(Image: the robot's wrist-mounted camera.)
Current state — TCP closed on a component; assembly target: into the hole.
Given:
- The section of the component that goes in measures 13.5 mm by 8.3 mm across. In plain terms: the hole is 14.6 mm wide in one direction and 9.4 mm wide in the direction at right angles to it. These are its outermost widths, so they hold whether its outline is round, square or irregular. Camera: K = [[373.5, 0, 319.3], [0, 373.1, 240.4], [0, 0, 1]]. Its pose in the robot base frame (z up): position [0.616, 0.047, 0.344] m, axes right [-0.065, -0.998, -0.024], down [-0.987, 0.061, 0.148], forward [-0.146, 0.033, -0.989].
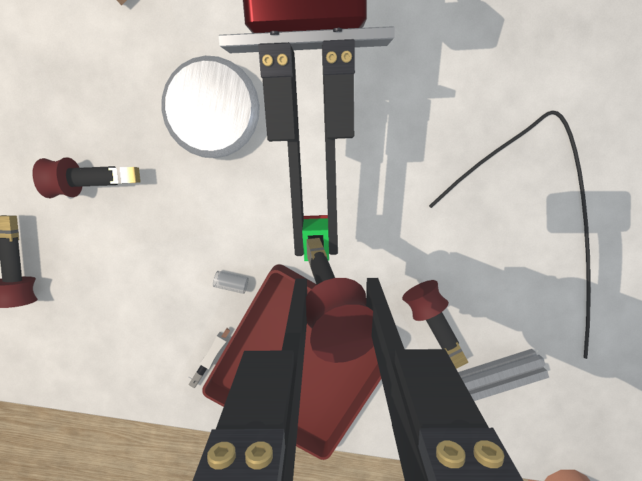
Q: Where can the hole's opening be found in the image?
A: (316, 245)
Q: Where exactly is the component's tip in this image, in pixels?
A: (313, 247)
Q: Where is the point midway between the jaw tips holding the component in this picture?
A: (336, 294)
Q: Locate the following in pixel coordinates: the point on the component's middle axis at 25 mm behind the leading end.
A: (321, 268)
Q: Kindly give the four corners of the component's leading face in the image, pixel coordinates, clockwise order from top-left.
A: (306, 239), (318, 237), (319, 255), (307, 256)
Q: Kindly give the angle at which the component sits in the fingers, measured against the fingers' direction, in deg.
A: 18
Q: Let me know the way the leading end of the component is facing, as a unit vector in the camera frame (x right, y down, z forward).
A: [-0.20, -0.48, 0.85]
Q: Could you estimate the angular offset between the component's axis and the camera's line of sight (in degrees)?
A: 32
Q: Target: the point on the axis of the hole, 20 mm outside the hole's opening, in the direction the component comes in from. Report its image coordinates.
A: (315, 260)
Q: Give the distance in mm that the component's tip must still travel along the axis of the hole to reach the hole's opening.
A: 2 mm
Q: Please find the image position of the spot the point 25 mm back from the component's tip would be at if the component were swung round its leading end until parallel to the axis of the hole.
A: (312, 266)
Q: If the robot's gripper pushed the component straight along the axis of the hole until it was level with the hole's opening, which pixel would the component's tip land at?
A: (313, 245)
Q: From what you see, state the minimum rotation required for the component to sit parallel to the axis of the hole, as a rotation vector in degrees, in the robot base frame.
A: [-11, 5, -3]
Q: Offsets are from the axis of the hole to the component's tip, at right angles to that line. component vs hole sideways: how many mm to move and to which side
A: 2 mm, right
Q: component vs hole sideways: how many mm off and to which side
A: 2 mm, left
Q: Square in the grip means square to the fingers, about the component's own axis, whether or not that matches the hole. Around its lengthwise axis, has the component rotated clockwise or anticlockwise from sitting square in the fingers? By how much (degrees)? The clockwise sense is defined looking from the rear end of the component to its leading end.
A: 0°
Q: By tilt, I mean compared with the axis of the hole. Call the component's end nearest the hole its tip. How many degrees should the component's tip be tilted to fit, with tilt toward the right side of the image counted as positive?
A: 12°
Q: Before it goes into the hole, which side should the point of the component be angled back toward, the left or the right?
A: It should be angled back toward the right.
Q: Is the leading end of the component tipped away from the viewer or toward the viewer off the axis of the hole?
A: Toward
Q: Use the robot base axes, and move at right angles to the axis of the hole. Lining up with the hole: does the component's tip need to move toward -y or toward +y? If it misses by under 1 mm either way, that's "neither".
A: -y
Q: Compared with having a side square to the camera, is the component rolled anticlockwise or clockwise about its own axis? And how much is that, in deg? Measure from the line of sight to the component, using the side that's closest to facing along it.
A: 16° clockwise
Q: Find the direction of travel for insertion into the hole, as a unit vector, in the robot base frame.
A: [0.28, 0.00, -0.96]
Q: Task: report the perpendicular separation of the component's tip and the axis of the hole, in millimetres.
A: 2
